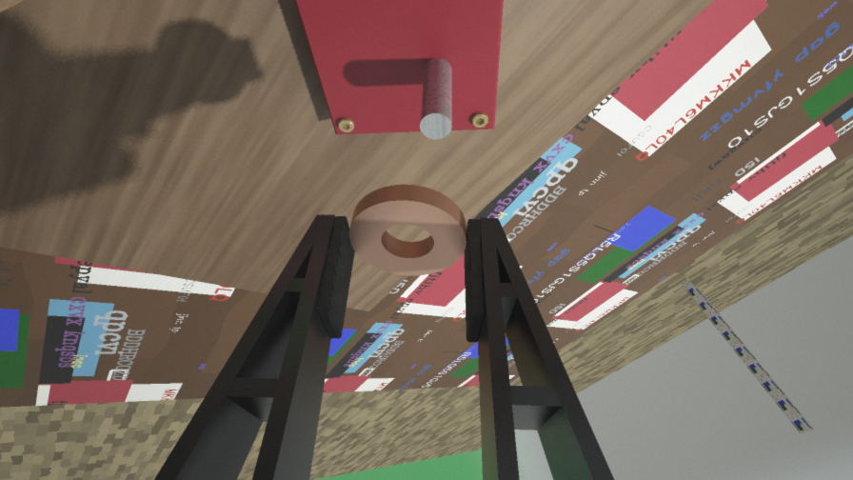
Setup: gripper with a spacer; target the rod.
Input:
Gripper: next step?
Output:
Swing the spacer's rear end 3 degrees to the far side, pivoting on its leading end. Move the spacer 0.51 cm right and 0.35 cm to the far side. Then guide it straight on.
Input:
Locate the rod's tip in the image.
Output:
(435, 126)
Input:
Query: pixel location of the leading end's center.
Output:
(409, 225)
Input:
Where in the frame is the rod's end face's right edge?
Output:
(451, 127)
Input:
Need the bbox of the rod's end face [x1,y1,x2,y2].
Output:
[419, 113, 451, 139]
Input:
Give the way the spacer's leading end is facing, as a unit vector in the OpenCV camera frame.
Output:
[0.05, -0.77, 0.64]
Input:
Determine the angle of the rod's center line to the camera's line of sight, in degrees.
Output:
38
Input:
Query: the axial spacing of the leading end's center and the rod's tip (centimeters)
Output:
3.90
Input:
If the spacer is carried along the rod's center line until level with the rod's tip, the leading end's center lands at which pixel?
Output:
(418, 115)
